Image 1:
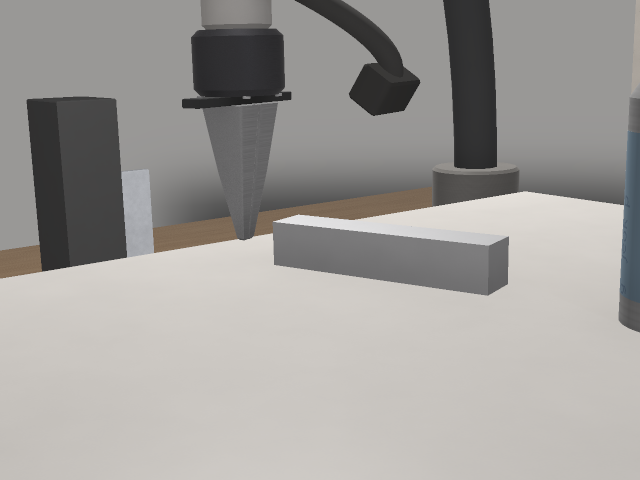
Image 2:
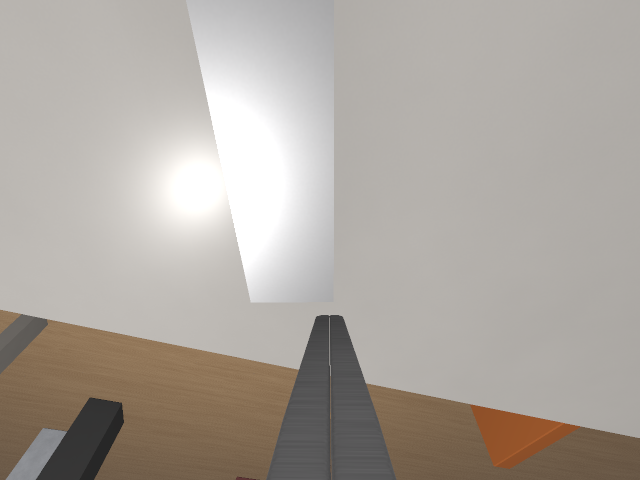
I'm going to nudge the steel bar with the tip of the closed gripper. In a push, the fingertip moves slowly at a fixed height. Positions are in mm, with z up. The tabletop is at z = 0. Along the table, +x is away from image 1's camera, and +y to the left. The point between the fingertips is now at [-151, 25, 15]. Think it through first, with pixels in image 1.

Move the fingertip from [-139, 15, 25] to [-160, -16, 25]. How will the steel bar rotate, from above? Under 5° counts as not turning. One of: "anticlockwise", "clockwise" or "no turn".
Center of mass: [384, 251]
Path: [260, 221] to [304, 226]
Looking along the push, its line passes 1 mm left of the center of mass.
That leaves almost no lever to turn it.
Answer: no turn
